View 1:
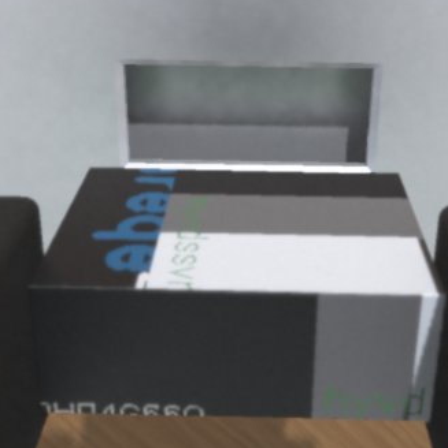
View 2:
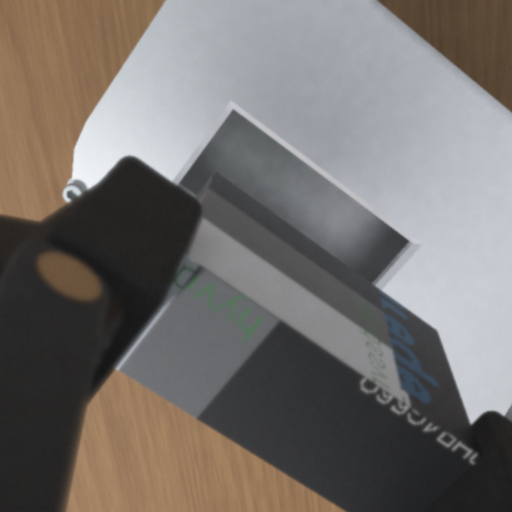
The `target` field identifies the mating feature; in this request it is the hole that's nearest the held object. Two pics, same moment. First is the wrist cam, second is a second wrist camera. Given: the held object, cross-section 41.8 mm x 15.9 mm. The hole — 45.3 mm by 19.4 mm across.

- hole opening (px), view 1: (247, 119)
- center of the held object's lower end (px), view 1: (243, 221)
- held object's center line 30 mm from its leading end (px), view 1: (236, 353)
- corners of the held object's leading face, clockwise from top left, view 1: (90, 166), (398, 172), (389, 274), (97, 268)
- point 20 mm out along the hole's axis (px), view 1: (245, 161)
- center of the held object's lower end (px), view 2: (298, 292)
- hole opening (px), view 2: (296, 216)
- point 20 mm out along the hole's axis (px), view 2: (294, 254)
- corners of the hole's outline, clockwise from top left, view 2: (232, 110), (413, 245), (353, 312), (175, 187)
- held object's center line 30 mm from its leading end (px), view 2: (296, 406)
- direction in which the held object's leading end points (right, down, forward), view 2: [0.01, -0.37, 0.93]
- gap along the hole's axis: 38.1 mm
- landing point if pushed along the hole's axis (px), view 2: (301, 210)
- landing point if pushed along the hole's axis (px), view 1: (248, 127)
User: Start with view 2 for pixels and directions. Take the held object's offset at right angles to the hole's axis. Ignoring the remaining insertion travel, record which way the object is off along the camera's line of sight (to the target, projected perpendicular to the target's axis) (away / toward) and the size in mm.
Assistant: Toward, 1.4 mm
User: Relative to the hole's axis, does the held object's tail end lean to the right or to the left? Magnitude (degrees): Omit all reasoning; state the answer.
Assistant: right, 0.3°
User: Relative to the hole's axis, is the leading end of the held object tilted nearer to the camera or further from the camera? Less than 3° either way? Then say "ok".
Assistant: ok
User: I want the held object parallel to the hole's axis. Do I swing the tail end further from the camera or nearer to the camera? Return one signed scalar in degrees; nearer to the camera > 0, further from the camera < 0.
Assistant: 0.0
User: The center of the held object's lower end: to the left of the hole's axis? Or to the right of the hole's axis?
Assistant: right
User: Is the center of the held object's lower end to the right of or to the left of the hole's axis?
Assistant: right
